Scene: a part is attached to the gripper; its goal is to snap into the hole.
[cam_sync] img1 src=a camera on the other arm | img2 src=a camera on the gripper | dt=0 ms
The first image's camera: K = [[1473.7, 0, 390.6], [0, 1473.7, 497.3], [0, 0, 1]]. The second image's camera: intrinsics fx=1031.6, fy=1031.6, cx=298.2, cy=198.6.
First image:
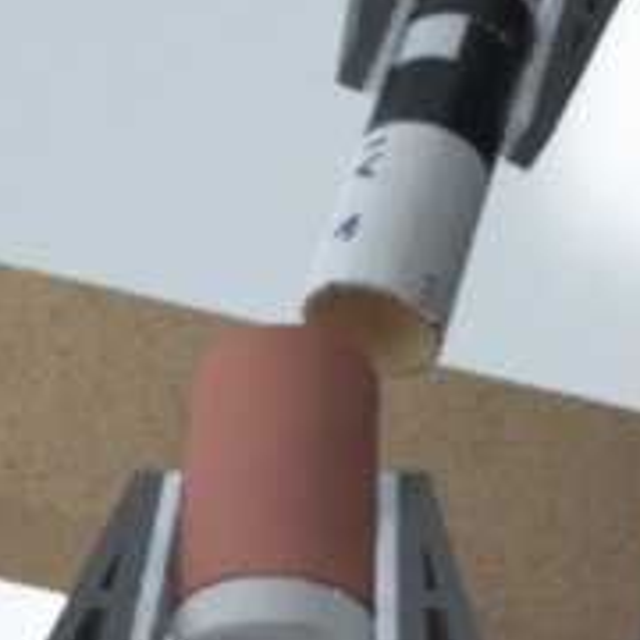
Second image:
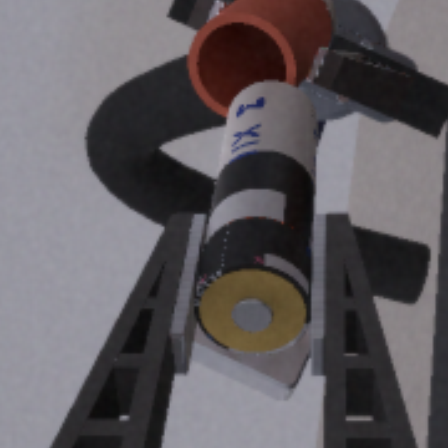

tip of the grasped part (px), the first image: [370, 331]
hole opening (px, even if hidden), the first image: [288, 386]
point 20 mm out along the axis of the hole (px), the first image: [293, 286]
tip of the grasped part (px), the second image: [272, 120]
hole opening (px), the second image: [241, 68]
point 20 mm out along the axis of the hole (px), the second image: [215, 93]
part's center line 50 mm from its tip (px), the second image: [259, 246]
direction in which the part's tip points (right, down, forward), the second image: [0.03, -0.55, 0.83]
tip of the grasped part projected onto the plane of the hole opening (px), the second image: [277, 114]
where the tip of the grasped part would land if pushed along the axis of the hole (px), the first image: [370, 353]

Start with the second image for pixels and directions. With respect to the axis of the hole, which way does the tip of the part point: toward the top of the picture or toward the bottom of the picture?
up

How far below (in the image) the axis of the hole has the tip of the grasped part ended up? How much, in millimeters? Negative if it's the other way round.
+10.9

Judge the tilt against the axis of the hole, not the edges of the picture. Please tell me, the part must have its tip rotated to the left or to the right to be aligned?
To the right.

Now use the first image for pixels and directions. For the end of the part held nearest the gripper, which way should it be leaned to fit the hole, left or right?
left

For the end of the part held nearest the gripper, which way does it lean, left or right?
right
